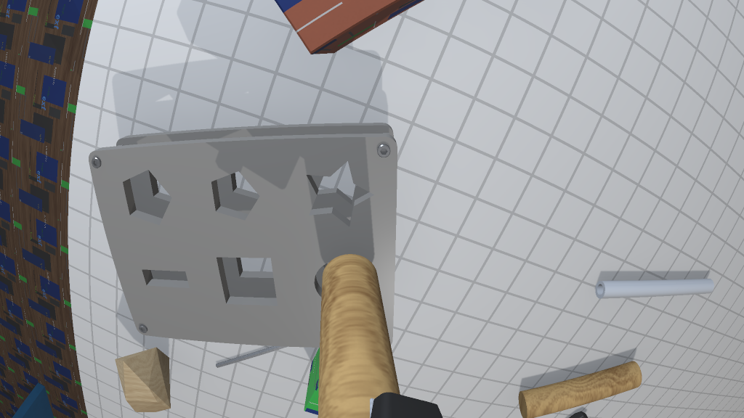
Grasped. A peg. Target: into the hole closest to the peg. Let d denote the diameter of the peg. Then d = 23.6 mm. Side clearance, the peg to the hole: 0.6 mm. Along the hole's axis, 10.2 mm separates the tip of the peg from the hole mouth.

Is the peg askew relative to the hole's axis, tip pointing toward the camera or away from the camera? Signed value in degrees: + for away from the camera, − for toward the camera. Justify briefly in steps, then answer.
If it were straight, the peg would be seen about 32° from end-on
It's seen about 32° from end-on
Its rear end leans 32 - 32 = 0°
=> 0

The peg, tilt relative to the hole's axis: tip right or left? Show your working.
Tip at (349, 278)
50 mm back along its center line: (356, 358)
If it were straight, that would be at (344, 359)
The difference has a component of 11.8 px right
At about 3.1 px/mm, that's 11.8 / 3.1 = 3.8 mm
Its rear end leans asin(3.8 / 50) = 4° that way, so its tip points left
=> left

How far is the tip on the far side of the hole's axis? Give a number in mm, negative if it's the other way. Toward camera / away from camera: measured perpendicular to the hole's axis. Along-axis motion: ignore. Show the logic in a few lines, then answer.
Tip at (349, 278), hole at (341, 283)
Gap along the axis ≈ 10.2 mm
Pushed straight in, it lands at (350, 266)
Its miss has a component of 18.3 px toward the camera
Scale that way ≈ 1.86 px/mm
Offset = 18.3 / 1.86 = 9.8 mm
=> -9.8
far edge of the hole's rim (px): (339, 305)
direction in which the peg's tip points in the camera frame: [-0.08, -0.38, 0.92]
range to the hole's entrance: 18.6 cm
